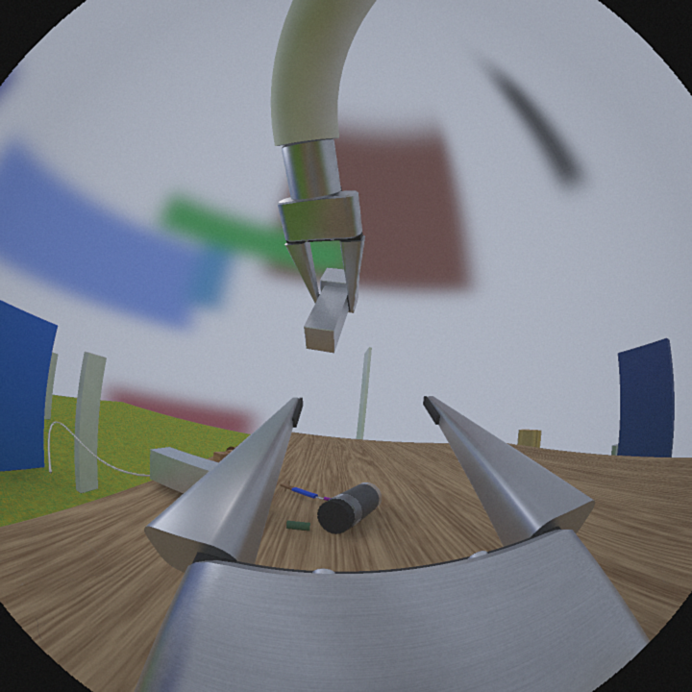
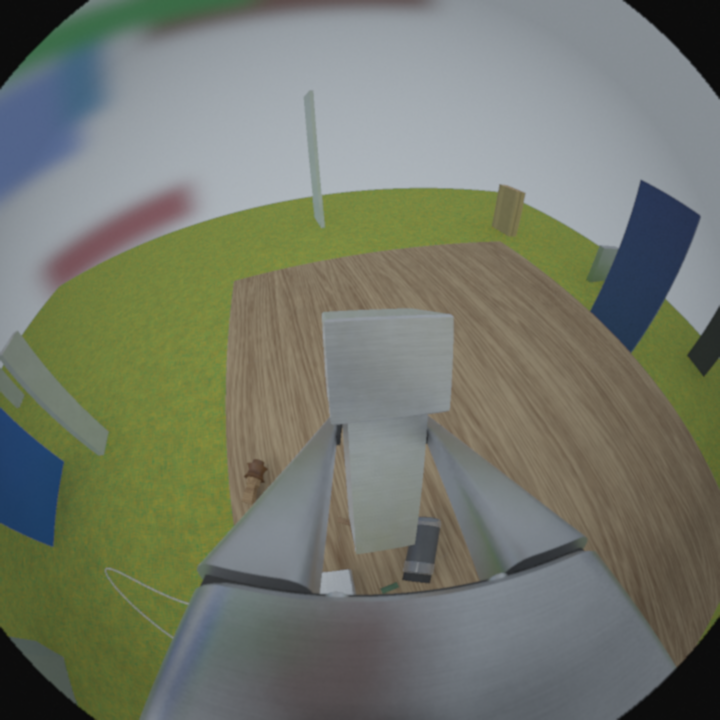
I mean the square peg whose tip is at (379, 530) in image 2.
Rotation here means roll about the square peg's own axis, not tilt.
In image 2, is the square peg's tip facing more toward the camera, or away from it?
Away
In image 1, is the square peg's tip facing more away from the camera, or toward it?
Toward
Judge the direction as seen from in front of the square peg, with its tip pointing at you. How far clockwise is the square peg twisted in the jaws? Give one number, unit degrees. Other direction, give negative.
8
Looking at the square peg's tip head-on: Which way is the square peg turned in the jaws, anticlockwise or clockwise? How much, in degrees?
Clockwise, 8 degrees
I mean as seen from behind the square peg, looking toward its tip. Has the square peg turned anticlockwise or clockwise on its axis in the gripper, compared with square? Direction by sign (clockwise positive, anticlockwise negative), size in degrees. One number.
-8
